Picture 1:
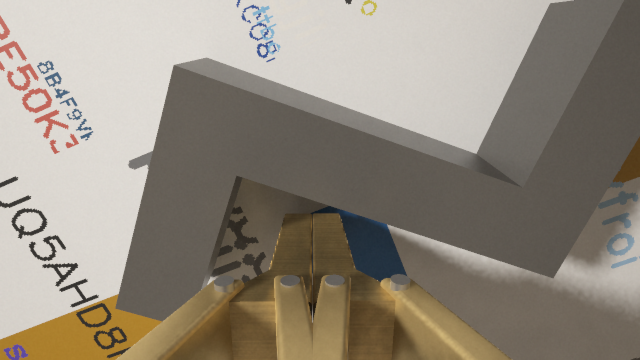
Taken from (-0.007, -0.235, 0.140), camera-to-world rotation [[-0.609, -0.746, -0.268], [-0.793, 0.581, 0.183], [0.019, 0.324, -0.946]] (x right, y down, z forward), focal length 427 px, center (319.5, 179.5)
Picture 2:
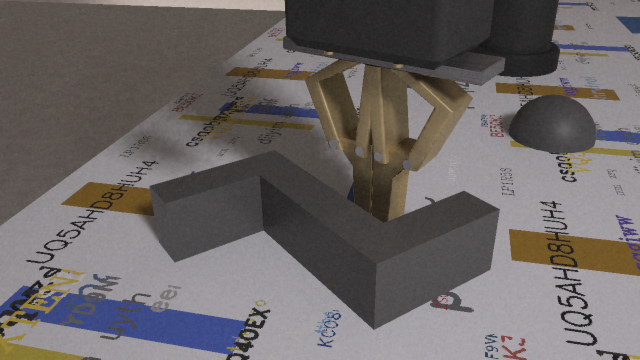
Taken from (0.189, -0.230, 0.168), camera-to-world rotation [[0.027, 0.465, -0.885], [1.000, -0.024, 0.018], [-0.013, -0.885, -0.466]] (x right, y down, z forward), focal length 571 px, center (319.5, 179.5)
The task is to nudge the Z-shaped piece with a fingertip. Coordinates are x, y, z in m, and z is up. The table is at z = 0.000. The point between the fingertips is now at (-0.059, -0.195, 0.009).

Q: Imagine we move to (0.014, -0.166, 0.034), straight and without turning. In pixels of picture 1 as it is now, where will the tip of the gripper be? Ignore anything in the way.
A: (43, 139)

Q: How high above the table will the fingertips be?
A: 0.034 m

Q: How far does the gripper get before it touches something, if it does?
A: About 0.018 m
